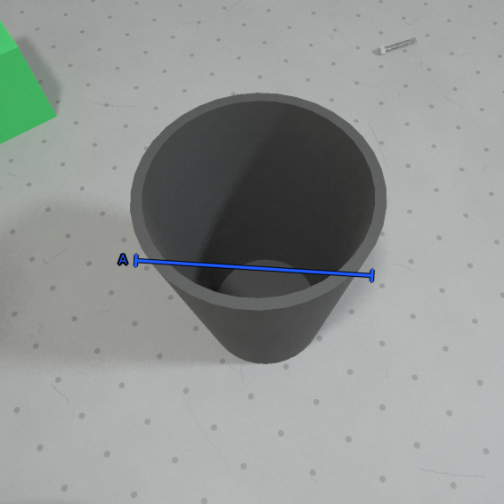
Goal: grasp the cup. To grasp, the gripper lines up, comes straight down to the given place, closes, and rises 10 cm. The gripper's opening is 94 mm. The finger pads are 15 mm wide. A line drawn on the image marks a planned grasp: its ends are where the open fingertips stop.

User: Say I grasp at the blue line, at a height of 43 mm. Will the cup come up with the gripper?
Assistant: Yes
